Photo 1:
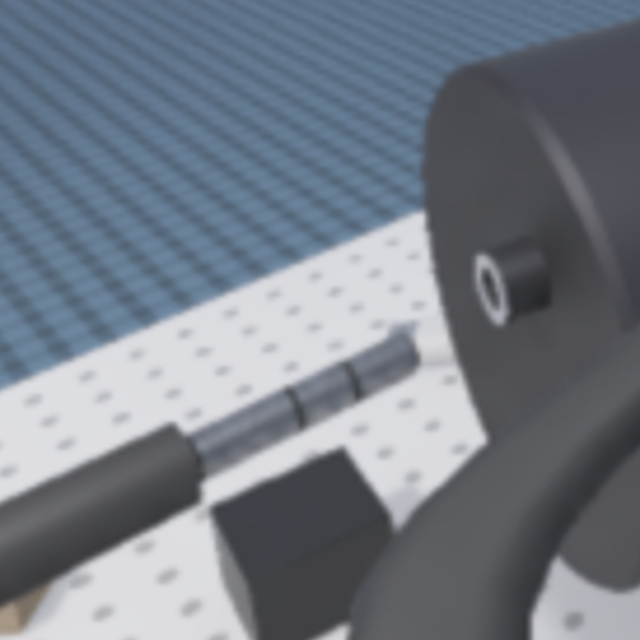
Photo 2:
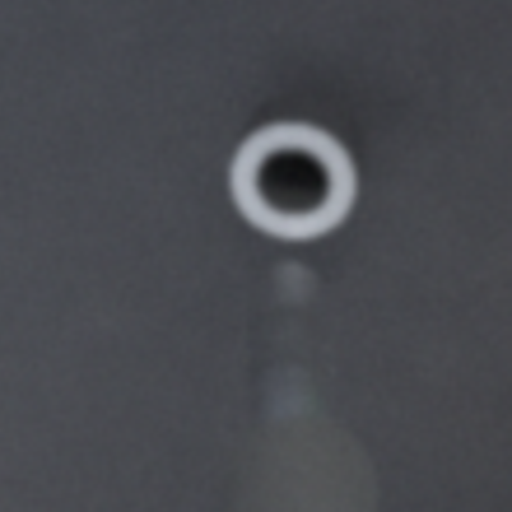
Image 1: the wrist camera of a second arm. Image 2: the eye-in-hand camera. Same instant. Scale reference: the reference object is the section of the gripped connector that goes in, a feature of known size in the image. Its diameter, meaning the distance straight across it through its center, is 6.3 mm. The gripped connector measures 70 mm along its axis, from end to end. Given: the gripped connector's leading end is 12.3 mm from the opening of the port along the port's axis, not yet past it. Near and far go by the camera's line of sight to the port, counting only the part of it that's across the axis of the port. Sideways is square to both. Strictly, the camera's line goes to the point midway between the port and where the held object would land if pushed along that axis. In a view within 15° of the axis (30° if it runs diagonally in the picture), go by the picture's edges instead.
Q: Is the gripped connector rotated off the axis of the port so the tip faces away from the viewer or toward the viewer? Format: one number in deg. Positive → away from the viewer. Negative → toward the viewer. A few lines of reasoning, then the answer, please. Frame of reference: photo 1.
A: If it were straight, the gripped connector would be seen about 77° from end-on
It's seen about 69° from end-on
Its rear end leans 77 - 69 = 8° toward the viewer, so its tip points away from the viewer
So: 8
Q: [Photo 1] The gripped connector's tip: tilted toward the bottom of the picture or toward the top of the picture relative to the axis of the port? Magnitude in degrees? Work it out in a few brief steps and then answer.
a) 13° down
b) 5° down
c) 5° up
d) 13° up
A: Tip at (412, 351)
30 mm back along its center line: (185, 463)
If it were straight, that would be at (174, 445)
The difference has a component of 20.1 px toward the bottom of the picture
At about 8.29 px/mm, that's 20.1 / 8.29 = 2.4 mm
Its rear end leans asin(2.4 / 30) = 5° that way, so its tip points toward the top of the picture
So: c
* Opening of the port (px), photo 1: (490, 288)
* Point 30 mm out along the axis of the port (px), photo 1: (271, 372)
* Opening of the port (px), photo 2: (293, 181)
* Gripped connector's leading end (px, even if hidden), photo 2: (285, 292)
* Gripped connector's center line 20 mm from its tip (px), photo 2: (292, 413)
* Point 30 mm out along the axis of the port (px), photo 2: (241, 346)
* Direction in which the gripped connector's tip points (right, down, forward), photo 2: [-0.03, -0.46, 0.89]
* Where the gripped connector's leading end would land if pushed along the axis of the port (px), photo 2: (303, 228)
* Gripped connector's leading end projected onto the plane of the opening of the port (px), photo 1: (496, 317)
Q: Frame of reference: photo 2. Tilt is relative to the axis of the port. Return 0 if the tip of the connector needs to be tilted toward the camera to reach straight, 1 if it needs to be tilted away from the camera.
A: 0
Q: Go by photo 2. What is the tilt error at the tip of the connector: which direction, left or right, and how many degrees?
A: Left, 9°
